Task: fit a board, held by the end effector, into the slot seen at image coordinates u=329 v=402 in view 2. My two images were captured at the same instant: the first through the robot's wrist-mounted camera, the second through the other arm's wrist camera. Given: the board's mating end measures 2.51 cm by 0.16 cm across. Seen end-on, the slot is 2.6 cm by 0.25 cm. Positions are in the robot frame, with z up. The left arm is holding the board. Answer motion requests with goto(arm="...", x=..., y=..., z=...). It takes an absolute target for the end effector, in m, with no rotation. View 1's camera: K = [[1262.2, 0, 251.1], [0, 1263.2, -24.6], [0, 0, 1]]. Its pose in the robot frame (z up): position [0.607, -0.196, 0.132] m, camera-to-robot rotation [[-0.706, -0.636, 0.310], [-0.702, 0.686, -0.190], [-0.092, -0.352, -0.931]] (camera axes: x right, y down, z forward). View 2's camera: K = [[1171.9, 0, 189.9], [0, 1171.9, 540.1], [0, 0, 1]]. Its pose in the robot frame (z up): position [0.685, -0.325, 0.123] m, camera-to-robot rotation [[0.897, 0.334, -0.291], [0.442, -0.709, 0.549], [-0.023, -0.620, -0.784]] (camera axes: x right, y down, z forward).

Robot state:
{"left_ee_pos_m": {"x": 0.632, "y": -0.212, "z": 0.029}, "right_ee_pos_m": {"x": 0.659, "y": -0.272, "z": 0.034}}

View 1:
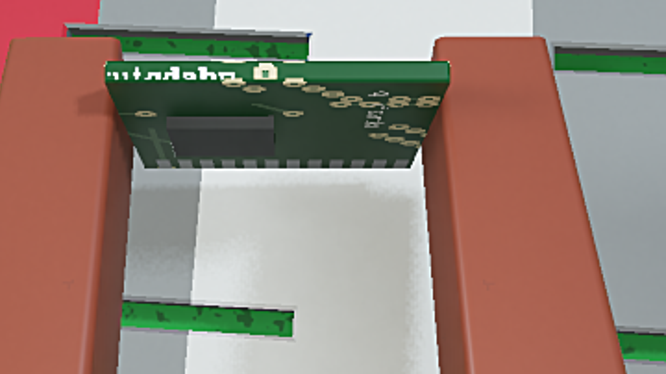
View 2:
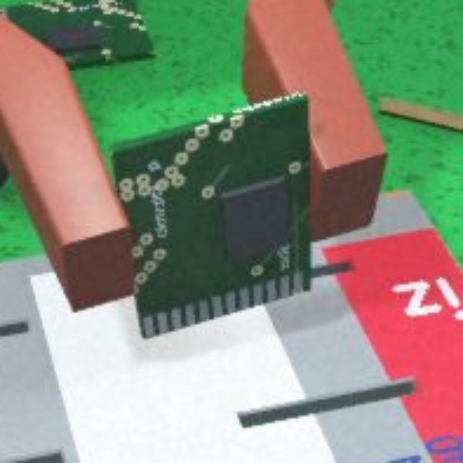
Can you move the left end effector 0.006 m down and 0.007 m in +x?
goto(arm="left", x=0.639, y=-0.212, z=0.023)
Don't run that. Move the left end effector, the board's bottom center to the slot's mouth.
goto(arm="left", x=0.649, y=-0.215, z=0.021)
